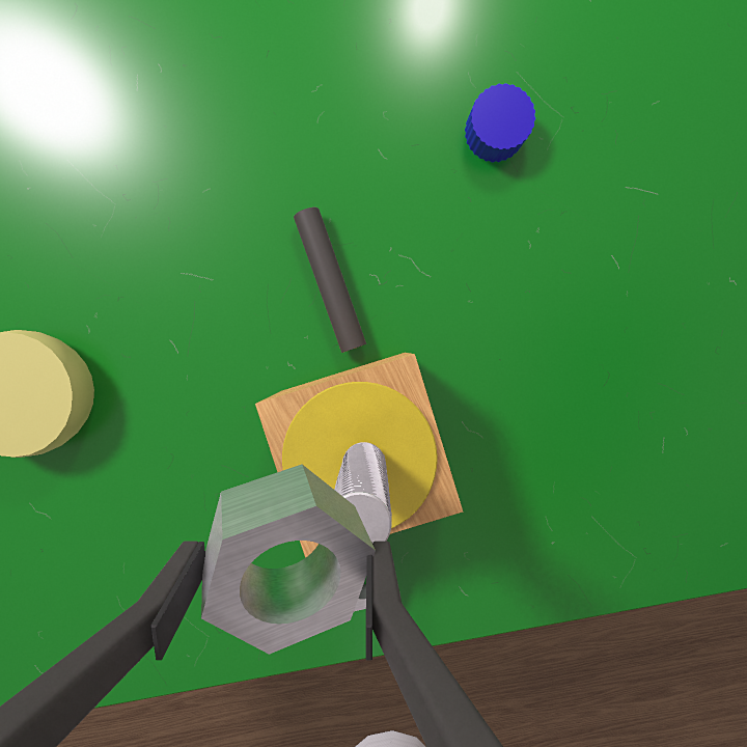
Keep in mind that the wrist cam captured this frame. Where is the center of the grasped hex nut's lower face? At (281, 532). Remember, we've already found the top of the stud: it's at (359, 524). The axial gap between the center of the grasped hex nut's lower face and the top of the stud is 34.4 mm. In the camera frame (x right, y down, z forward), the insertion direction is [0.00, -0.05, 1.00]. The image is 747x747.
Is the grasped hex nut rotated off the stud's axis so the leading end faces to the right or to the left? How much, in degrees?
Left, 21°

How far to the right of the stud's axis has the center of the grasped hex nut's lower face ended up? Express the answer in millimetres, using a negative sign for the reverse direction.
-23.4

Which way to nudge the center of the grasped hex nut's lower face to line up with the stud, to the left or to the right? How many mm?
Right, 23.4 mm

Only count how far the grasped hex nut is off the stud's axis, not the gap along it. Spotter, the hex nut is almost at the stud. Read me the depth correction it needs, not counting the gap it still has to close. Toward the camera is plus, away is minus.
-4.8 mm

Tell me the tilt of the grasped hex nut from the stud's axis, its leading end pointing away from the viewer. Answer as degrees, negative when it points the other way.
-12
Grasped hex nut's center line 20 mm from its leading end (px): (291, 582)
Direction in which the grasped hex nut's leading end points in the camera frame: [-0.30, -0.32, 0.90]
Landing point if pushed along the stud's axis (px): (299, 495)
